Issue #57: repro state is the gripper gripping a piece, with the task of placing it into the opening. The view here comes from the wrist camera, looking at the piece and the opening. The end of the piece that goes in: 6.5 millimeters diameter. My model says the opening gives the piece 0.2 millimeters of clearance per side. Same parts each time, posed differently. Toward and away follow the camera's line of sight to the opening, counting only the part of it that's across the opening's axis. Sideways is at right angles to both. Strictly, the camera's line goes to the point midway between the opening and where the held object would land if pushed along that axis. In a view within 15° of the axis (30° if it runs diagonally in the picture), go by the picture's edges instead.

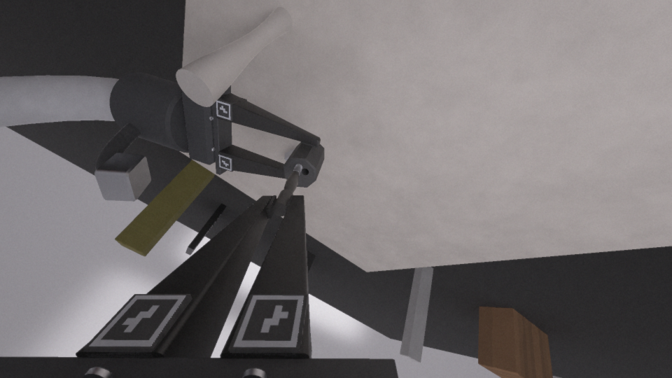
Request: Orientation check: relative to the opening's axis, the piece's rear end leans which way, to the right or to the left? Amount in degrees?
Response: 2° right
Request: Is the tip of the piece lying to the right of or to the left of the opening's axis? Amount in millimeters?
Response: 7 mm left
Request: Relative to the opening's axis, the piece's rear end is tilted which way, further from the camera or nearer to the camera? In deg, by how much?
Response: 10° nearer
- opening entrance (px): (305, 171)
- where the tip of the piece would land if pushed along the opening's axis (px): (299, 166)
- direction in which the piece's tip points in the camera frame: [0.01, -0.43, 0.90]

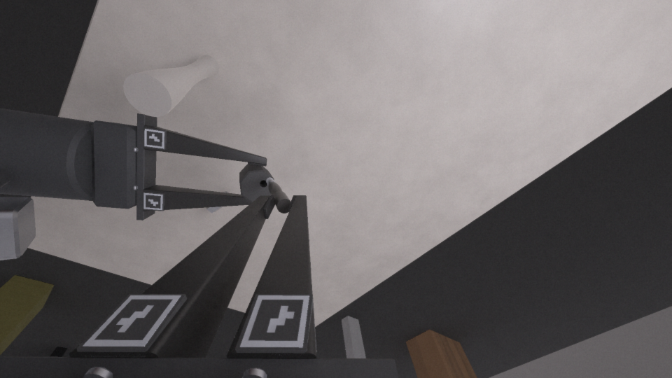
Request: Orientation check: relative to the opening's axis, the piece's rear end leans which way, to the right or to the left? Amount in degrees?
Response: 0°
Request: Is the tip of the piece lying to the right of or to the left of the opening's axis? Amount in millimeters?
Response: 5 mm right
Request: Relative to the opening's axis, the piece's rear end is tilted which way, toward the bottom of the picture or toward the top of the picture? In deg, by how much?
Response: 0°
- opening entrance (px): (263, 183)
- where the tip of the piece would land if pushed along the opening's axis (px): (268, 179)
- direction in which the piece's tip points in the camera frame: [-0.36, -0.25, 0.90]

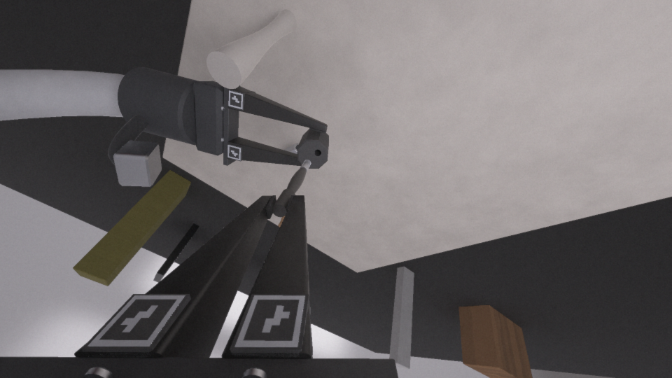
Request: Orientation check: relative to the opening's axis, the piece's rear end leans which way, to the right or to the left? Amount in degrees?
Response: 6° left
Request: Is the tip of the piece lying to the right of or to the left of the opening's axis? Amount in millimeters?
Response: 7 mm left
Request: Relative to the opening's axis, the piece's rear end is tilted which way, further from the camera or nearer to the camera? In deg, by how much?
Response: 2° further
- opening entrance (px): (317, 152)
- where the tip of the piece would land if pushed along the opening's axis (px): (310, 152)
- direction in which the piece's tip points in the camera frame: [0.12, -0.49, 0.86]

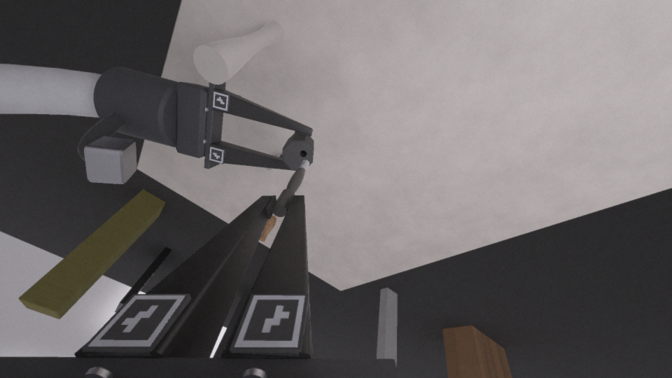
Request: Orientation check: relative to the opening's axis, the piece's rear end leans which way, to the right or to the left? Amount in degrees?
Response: 9° left
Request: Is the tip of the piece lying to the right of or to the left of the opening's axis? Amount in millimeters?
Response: 4 mm right
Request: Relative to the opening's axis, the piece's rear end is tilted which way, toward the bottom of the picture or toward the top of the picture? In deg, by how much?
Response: 5° down
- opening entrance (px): (303, 153)
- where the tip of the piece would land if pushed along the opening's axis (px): (307, 155)
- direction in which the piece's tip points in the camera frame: [0.10, -0.48, 0.87]
